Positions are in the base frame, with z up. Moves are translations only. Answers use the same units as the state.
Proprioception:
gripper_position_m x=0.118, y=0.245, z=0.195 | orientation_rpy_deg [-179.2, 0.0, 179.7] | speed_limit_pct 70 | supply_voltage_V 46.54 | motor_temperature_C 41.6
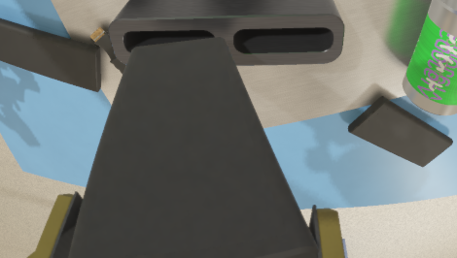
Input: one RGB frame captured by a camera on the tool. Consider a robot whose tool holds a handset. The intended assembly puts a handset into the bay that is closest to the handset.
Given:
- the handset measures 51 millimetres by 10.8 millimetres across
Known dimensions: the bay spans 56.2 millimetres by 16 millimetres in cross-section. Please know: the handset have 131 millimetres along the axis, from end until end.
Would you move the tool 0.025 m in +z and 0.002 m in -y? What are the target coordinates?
x=0.118, y=0.243, z=0.220
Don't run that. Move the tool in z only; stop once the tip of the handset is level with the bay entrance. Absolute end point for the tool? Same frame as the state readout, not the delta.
x=0.118, y=0.245, z=0.180
